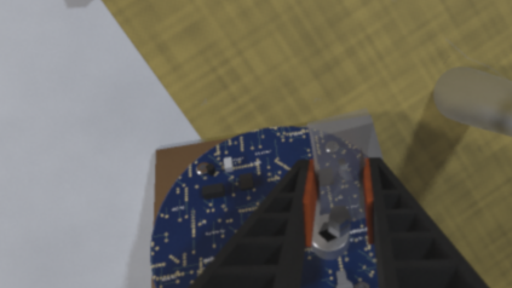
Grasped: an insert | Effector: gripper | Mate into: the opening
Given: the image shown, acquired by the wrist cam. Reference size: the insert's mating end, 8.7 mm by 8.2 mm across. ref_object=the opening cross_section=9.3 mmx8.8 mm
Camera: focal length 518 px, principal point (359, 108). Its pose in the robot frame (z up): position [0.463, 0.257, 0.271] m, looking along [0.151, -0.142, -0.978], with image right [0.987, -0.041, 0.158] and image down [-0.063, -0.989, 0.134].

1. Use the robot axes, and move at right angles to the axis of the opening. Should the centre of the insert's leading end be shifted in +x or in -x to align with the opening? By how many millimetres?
-x, 4 mm
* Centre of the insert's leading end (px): (339, 228)

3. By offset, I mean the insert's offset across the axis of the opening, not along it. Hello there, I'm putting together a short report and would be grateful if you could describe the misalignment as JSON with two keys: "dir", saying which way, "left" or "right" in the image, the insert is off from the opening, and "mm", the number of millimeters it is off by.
{"dir": "right", "mm": 4}

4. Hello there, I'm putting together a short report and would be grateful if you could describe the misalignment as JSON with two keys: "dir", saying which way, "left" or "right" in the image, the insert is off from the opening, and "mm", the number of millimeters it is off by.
{"dir": "right", "mm": 4}
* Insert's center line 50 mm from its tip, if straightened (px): (336, 163)

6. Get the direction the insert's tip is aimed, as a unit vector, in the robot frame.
[0.04, -0.75, -0.66]
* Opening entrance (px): (329, 231)
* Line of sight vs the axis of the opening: 24°

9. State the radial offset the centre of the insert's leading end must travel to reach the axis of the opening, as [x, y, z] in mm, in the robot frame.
[-4.0, 1.1, -1.5]

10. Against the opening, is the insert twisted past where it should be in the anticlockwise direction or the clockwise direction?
anticlockwise

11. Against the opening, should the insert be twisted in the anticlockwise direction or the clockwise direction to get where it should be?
clockwise

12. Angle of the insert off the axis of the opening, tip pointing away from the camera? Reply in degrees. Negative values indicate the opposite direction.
-3
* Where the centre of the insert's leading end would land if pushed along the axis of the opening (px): (339, 234)
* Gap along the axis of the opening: 6 mm
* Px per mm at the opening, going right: 2.4
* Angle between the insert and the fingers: 56°
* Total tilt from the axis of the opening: 3°
